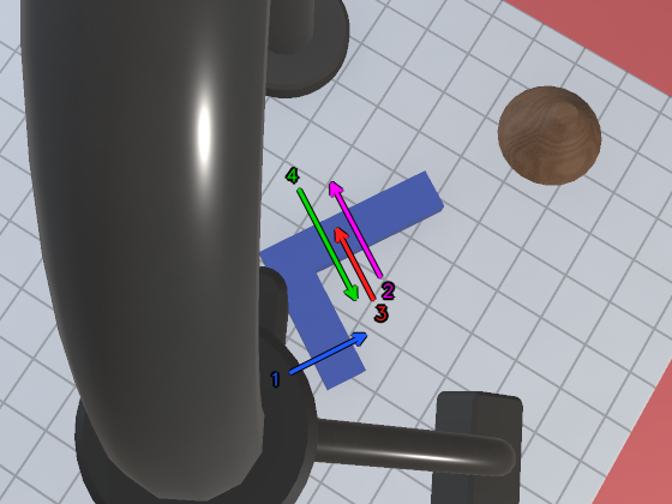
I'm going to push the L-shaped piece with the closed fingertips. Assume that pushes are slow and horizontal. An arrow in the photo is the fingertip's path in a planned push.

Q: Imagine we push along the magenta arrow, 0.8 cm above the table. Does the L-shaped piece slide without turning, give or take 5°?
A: No
